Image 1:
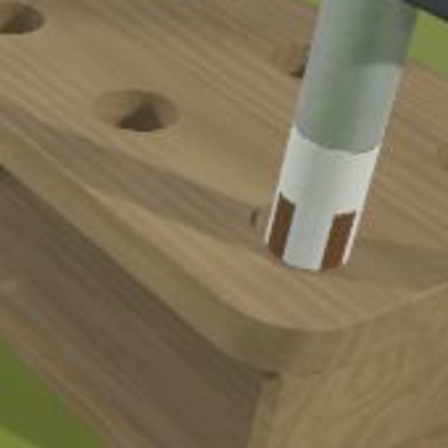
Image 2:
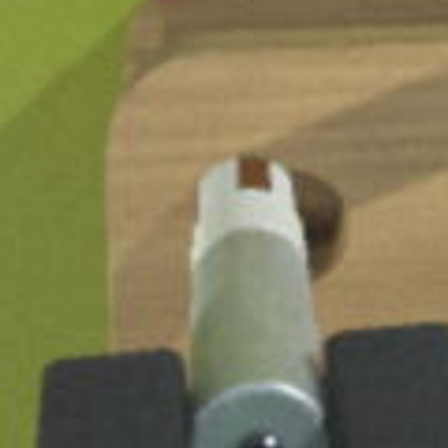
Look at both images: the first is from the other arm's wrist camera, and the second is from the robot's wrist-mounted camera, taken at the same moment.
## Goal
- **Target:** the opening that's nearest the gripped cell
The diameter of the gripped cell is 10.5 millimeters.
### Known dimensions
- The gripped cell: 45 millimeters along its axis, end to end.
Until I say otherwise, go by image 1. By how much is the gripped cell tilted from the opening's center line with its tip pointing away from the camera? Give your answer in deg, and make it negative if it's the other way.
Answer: 0

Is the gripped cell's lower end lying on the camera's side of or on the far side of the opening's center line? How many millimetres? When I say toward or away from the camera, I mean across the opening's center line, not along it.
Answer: Camera's side, 5 mm

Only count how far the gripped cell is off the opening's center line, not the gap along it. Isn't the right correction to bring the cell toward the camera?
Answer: No

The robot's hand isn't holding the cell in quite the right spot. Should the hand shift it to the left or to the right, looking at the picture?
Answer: It should shift it to the left.

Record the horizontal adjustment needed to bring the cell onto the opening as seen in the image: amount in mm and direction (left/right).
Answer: 1 mm left
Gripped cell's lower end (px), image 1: [306, 248]
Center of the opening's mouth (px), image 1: [301, 227]
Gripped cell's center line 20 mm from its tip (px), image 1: [342, 109]
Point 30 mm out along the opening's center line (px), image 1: [354, 13]
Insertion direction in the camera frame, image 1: [-0.05, 0.79, 0.60]
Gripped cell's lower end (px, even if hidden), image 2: [246, 203]
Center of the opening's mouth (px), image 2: [287, 230]
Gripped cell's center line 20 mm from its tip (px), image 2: [251, 296]
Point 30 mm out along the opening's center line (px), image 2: [306, 383]
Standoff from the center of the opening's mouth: 0 mm
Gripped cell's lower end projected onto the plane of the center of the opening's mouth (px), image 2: [246, 203]
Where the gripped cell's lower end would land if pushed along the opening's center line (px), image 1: [305, 249]

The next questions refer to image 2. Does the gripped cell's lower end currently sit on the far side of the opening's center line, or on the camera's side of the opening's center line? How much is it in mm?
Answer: Camera's side, 3 mm
